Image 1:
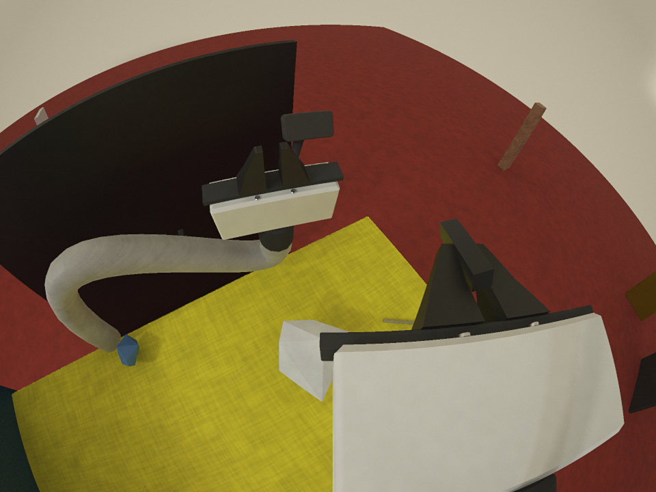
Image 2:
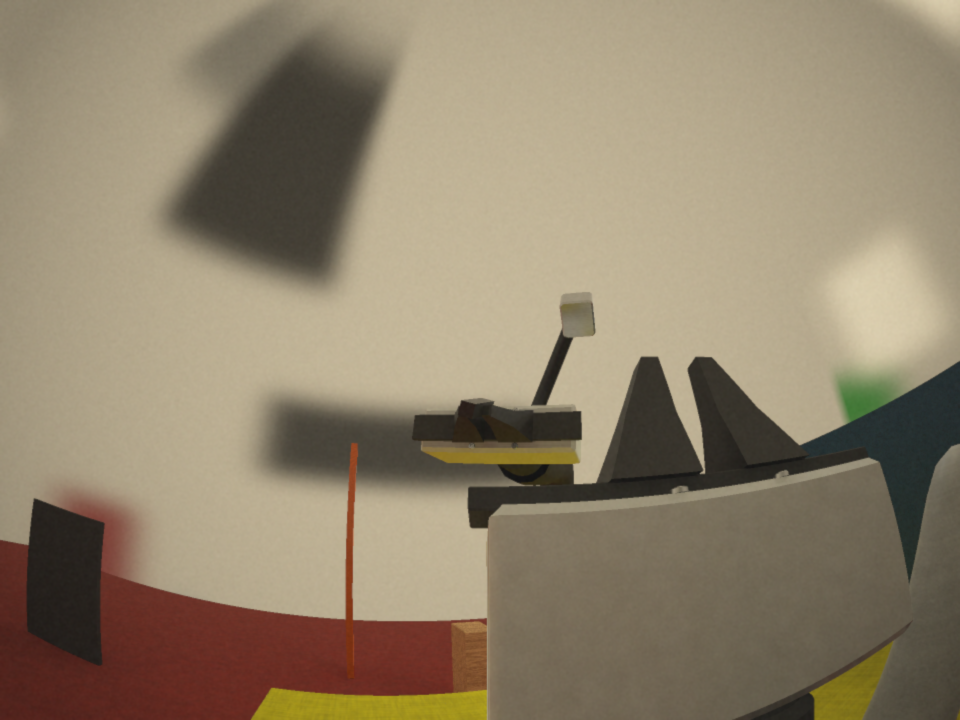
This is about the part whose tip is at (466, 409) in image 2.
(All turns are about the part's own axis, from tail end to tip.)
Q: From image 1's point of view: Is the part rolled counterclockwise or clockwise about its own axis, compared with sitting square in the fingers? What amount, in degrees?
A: 15.8° counterclockwise
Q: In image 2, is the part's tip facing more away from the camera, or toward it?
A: Toward
